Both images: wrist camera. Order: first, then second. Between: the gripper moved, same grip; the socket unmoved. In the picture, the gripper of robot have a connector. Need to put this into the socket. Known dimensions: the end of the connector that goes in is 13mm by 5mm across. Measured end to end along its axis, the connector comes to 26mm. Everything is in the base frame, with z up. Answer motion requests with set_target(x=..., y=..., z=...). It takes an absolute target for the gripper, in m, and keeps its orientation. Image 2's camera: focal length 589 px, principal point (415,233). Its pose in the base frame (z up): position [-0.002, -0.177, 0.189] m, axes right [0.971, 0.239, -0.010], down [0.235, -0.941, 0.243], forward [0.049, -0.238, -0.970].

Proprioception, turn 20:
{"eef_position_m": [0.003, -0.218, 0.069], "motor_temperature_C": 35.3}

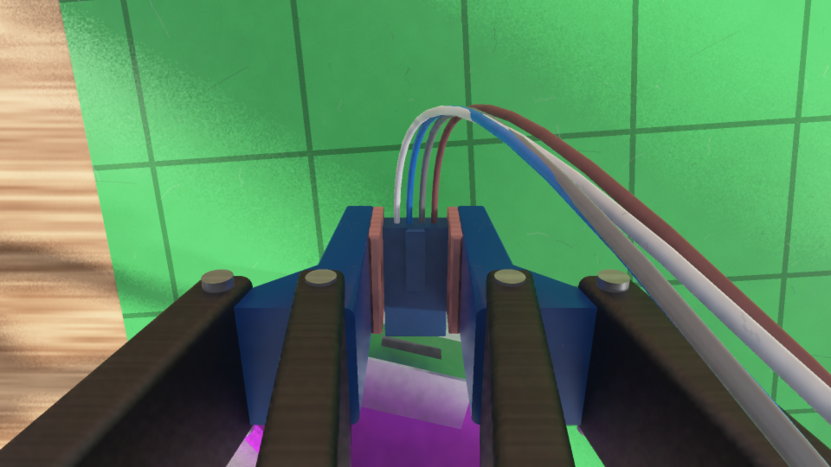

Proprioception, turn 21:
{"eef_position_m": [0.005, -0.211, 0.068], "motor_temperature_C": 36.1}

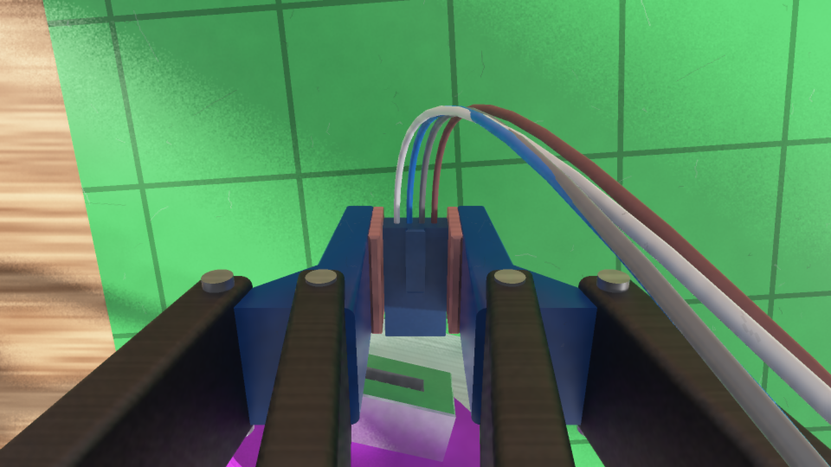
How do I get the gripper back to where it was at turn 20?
set_target(x=0.003, y=-0.218, z=0.069)
